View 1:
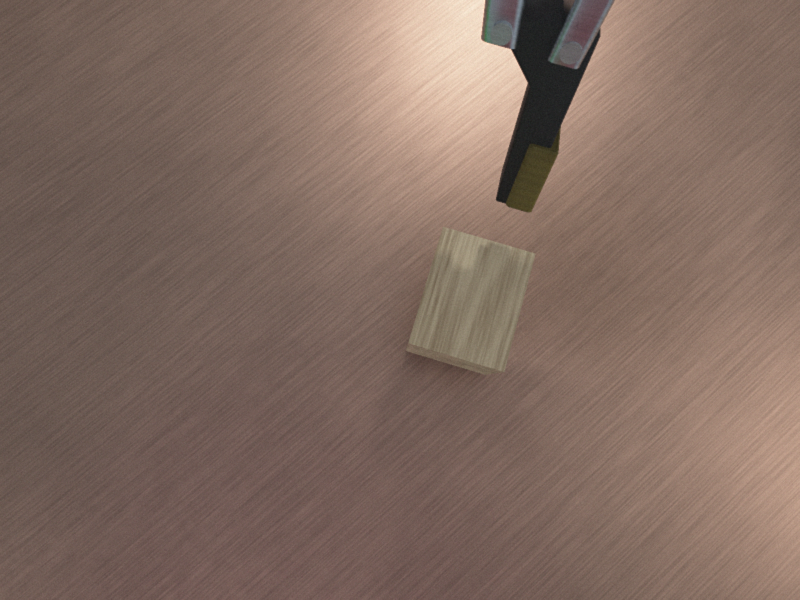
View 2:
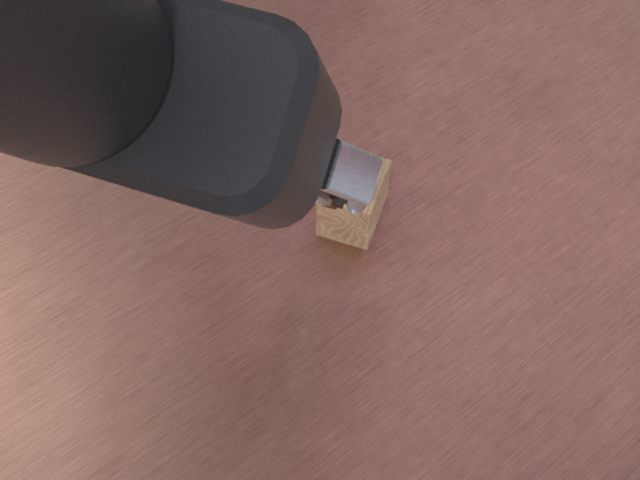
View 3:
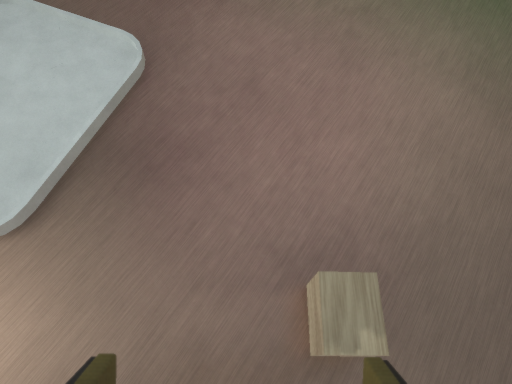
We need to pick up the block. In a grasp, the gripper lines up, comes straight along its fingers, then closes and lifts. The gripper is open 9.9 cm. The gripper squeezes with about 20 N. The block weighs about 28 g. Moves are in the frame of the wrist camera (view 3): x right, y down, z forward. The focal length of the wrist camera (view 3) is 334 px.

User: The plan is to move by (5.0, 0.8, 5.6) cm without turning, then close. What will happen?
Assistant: It's held firmly, and lifts cleanly.

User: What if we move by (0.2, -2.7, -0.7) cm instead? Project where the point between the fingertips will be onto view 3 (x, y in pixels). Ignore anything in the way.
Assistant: (245, 315)

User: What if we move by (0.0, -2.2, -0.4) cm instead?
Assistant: (240, 324)
